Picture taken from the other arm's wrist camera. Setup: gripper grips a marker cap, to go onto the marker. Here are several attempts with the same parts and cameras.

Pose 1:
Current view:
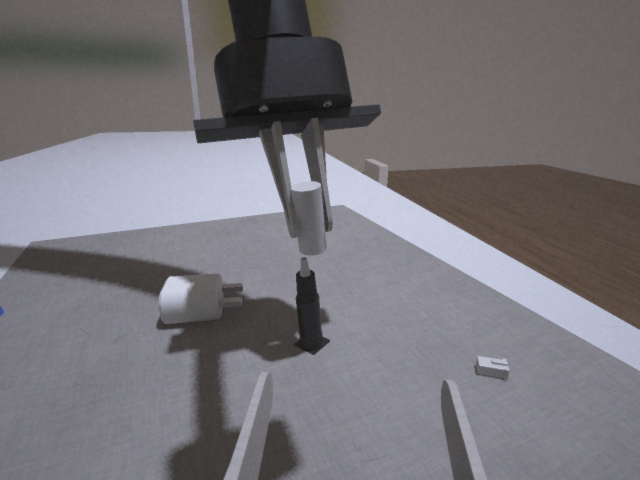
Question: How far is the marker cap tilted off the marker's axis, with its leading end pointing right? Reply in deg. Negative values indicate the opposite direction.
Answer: 1.8
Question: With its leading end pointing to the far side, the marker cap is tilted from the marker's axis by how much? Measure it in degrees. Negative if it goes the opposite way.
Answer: 0.5
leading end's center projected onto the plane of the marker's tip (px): (313, 257)
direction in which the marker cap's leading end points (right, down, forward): [0.09, 0.89, 0.45]
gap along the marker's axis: 5.5 mm

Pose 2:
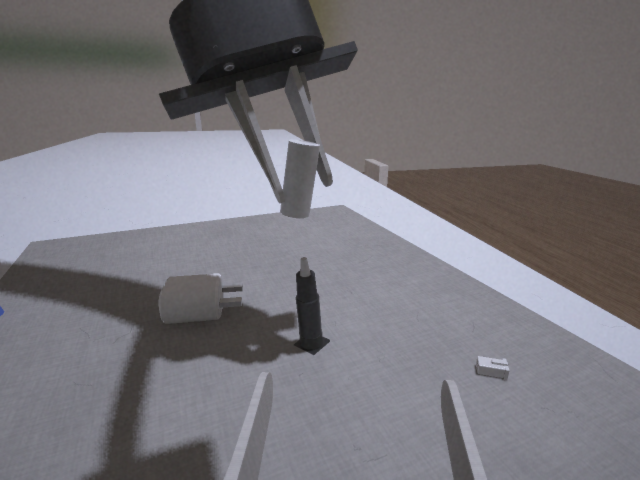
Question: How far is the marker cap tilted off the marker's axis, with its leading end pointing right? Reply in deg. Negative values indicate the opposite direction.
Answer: -12.8
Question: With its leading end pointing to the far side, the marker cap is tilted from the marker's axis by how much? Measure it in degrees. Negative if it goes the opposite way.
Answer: -3.6
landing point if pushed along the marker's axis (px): (299, 260)
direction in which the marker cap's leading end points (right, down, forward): [-0.15, 0.92, 0.36]
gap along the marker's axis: 29.0 mm

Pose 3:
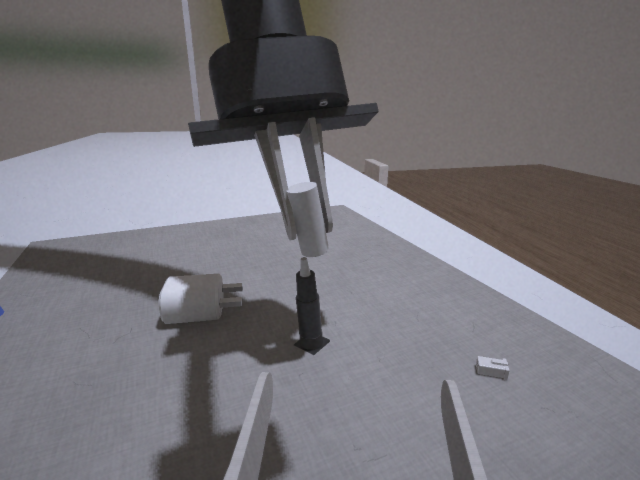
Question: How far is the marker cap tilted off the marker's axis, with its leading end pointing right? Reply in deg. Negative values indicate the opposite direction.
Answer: 7.0
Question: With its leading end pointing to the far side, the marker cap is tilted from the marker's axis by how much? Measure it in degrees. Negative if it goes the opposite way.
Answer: 0.0
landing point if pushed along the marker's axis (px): (315, 260)
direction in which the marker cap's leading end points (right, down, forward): [0.18, 0.88, 0.44]
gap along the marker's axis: 6.3 mm

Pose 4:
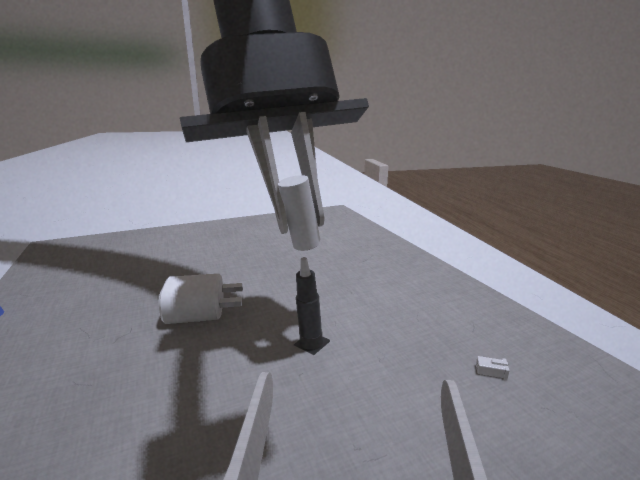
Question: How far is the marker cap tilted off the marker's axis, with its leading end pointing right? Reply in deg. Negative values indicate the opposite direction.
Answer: 6.8
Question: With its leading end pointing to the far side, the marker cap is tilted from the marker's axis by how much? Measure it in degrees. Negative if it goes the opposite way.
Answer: 1.2
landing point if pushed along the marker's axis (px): (308, 258)
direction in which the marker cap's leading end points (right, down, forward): [0.18, 0.87, 0.46]
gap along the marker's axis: 9.7 mm

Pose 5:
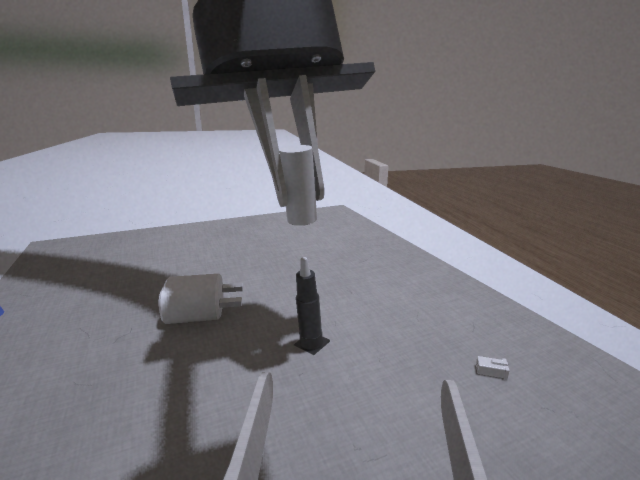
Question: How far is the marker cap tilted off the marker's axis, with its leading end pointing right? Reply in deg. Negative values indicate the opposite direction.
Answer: 0.0
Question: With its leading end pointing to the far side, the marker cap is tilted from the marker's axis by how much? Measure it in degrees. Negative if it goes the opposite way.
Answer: 0.0
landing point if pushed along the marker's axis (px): (306, 263)
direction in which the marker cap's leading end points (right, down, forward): [0.06, 0.90, 0.44]
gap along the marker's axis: 26.8 mm

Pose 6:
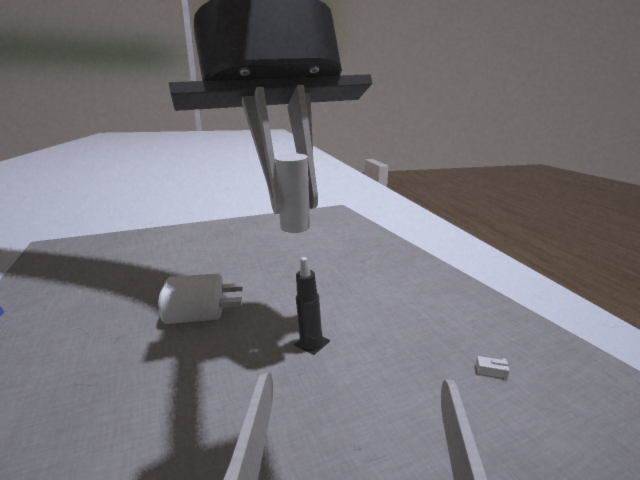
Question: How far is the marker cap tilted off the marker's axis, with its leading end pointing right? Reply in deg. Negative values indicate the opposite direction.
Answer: -2.1
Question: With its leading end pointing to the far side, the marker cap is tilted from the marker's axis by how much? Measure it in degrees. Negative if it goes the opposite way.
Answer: -0.1
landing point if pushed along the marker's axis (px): (299, 263)
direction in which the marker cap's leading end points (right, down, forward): [0.03, 0.90, 0.43]
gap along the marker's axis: 22.6 mm

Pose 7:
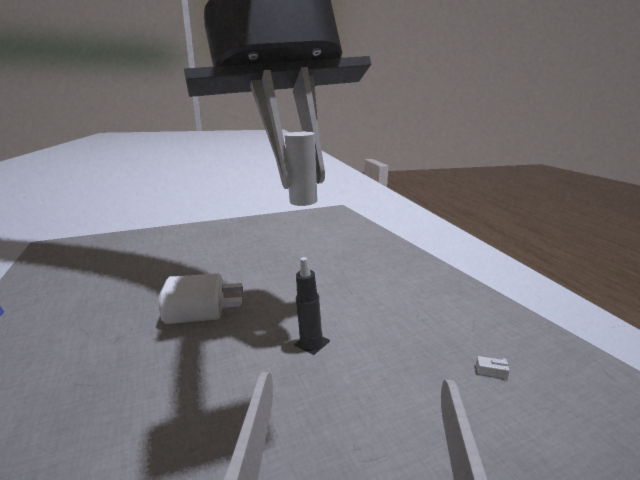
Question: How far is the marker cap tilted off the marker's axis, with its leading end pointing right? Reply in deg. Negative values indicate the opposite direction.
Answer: -1.5
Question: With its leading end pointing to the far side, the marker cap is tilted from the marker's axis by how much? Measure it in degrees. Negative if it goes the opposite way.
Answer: -1.9
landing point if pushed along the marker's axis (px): (307, 248)
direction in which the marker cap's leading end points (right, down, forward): [0.04, 0.91, 0.41]
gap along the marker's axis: 30.2 mm

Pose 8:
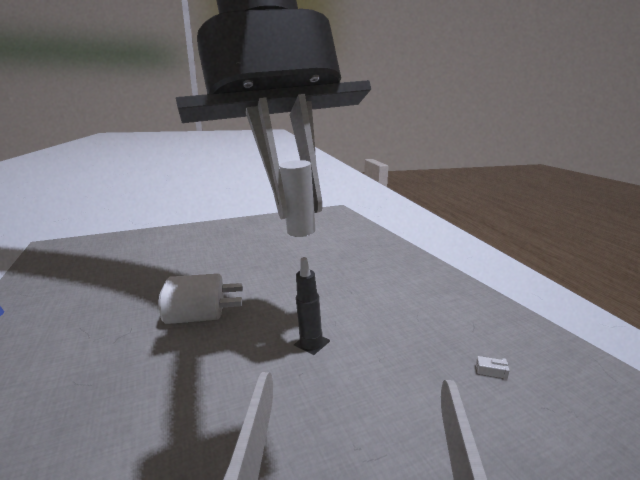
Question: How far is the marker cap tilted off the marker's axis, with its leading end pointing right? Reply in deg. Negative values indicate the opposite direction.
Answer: 0.0
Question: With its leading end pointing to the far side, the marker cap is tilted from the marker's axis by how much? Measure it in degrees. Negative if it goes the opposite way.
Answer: 0.0
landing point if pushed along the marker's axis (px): (303, 258)
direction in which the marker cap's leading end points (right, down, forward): [0.06, 0.90, 0.44]
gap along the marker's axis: 17.6 mm
